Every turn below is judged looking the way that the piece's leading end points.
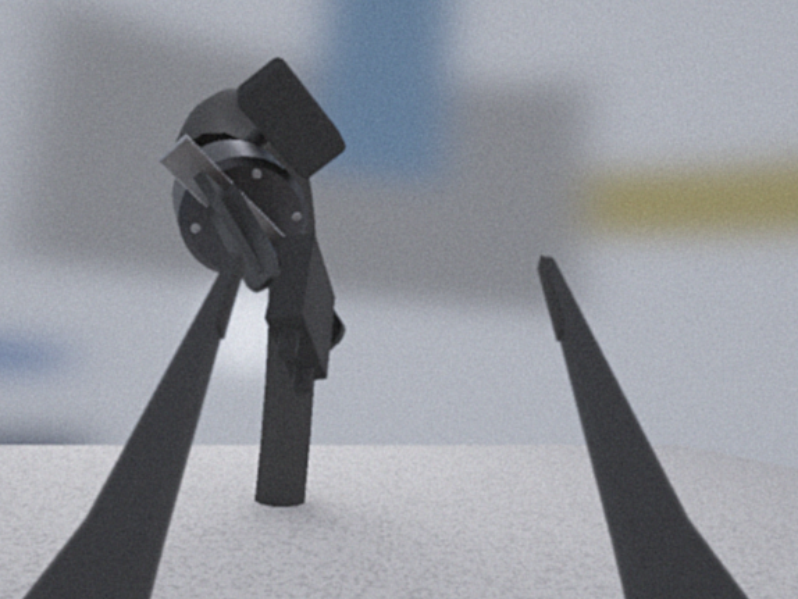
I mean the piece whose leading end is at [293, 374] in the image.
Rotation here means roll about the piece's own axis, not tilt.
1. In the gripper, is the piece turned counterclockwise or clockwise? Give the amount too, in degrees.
Counterclockwise, 24 degrees
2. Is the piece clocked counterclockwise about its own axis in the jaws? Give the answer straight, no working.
Yes
